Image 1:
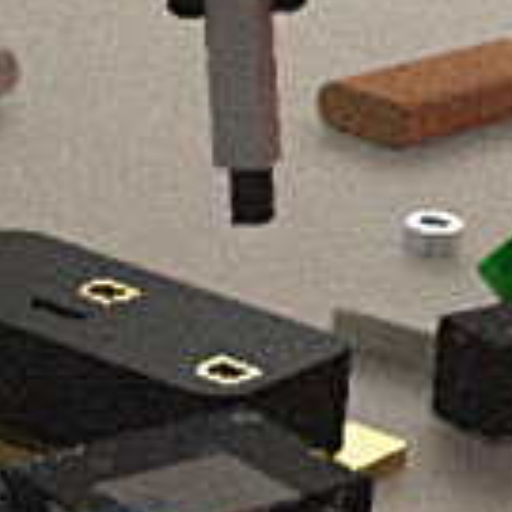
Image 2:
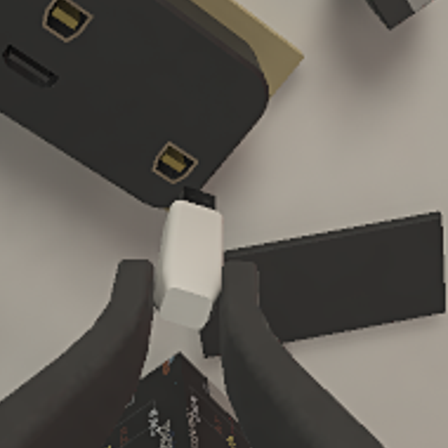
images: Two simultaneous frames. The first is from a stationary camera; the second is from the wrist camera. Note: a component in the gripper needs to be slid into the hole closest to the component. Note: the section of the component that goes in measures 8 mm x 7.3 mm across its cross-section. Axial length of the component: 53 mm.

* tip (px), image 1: (251, 222)
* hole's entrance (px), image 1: (225, 371)
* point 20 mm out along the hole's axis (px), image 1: (232, 277)
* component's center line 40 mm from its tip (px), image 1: (239, 25)
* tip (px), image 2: (195, 203)
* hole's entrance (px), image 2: (173, 164)
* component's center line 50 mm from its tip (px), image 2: (186, 301)
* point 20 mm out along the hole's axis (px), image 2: (179, 198)
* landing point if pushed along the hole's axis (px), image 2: (184, 150)
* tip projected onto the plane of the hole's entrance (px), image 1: (241, 365)
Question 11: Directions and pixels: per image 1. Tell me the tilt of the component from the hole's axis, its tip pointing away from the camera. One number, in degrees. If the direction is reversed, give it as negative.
-5.3
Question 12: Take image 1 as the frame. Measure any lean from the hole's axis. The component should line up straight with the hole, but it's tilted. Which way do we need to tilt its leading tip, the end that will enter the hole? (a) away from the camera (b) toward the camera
a
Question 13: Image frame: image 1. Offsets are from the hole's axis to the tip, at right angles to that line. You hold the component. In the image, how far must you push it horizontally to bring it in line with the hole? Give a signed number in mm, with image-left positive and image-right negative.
+3 mm
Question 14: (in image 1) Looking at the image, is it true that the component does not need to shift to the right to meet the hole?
Yes
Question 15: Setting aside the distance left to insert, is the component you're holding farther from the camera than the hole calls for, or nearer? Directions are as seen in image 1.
Farther
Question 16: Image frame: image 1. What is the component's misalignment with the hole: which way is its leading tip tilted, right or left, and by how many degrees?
Right, 7.2 degrees
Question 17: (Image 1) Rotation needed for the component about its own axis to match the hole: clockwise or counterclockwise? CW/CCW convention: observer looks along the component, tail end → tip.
clockwise
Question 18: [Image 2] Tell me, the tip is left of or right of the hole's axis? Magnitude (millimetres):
right, 4 mm
